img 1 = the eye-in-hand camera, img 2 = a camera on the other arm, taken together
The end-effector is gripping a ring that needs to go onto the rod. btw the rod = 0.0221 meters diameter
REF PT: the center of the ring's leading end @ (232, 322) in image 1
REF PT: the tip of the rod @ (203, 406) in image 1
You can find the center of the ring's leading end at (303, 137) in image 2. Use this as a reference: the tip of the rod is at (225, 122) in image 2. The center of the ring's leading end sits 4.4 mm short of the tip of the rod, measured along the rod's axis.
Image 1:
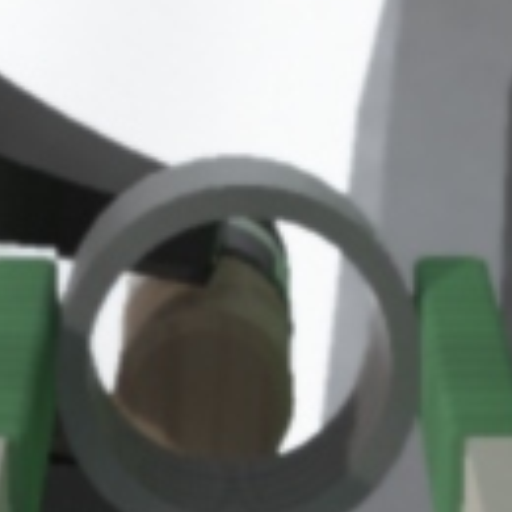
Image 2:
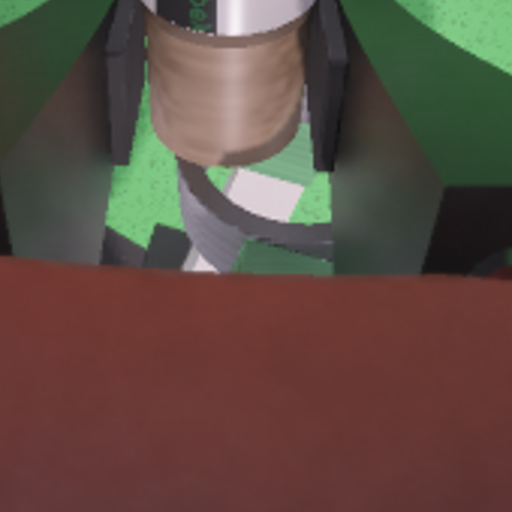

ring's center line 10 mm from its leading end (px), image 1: (237, 353)
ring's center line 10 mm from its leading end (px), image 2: (299, 177)
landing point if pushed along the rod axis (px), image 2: (305, 116)
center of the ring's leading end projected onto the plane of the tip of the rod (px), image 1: (232, 309)

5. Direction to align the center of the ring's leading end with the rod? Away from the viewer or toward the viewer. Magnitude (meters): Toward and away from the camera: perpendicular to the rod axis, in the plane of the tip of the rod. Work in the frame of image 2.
toward, 0.0023 m

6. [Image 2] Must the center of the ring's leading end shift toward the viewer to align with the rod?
yes

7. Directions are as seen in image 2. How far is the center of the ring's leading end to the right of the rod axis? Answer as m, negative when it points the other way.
0.0118

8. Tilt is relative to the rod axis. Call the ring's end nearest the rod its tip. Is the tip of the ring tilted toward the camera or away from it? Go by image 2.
toward

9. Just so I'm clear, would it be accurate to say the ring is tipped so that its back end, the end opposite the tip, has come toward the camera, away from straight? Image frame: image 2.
No
